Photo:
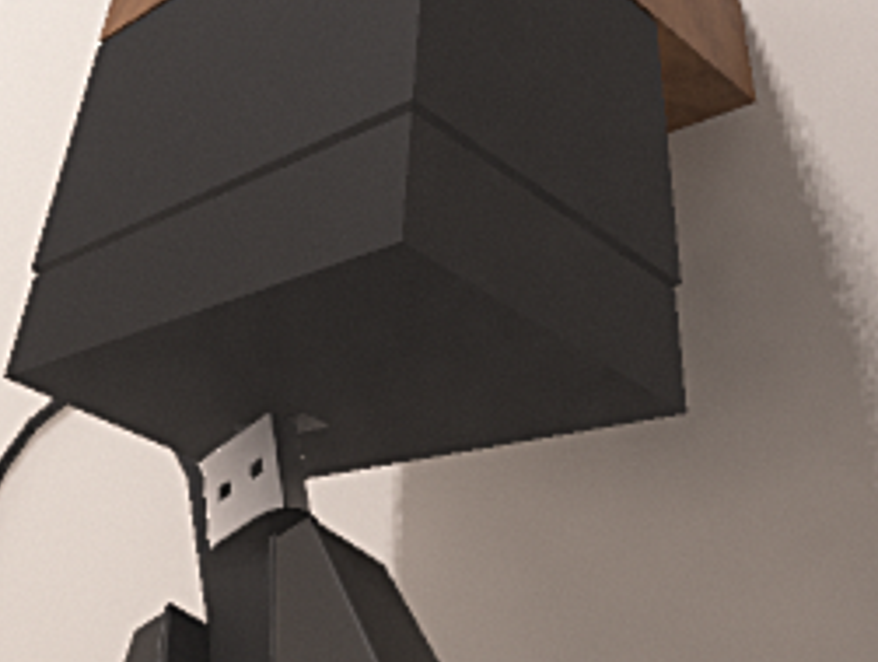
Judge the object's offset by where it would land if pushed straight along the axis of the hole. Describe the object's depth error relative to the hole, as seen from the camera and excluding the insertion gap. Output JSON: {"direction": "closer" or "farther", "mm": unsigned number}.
{"direction": "closer", "mm": 3}

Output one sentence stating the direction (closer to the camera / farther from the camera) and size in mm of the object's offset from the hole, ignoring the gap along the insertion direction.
The object is 3 mm closer to the camera.

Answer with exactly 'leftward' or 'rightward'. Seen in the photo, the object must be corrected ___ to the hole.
rightward

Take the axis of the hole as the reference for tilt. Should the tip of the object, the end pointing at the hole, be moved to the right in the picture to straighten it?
Yes

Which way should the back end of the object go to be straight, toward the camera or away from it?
Away from the camera, by 16°.
